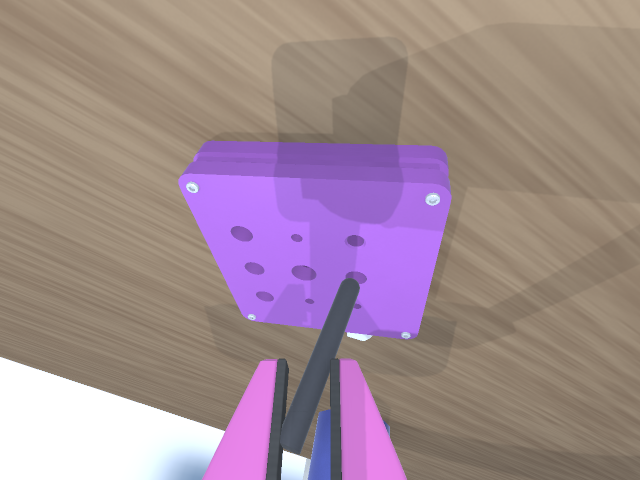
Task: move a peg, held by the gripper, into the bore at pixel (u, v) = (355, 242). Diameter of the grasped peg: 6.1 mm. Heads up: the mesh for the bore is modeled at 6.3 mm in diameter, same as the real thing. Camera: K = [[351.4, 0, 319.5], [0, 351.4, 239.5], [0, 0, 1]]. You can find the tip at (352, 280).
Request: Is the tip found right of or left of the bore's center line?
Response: Right
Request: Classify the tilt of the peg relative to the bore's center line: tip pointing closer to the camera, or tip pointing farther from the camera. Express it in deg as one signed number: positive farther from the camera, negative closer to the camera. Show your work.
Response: If it were straight, the peg would be seen about 55° from end-on
It's seen about 57° from end-on
Its back end leans 57 - 55 = 2° farther from the camera, so its tip points closer to the camera
Answer: -2
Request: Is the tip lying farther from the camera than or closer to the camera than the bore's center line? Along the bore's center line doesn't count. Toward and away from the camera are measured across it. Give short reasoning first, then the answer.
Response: Tip at (352, 280), bore at (355, 242)
Gap along the axis ≈ 22.1 mm
Pushed straight in, it lands at (360, 228)
Its miss has a component of 14.5 px closer to the camera
Scale that way ≈ 1.9 px/mm
Offset = 14.5 / 1.9 = 7.6 mm
Answer: Closer
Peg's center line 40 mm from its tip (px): (301, 412)
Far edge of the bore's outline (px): (354, 247)
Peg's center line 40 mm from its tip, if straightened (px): (332, 420)
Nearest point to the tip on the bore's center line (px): (347, 293)
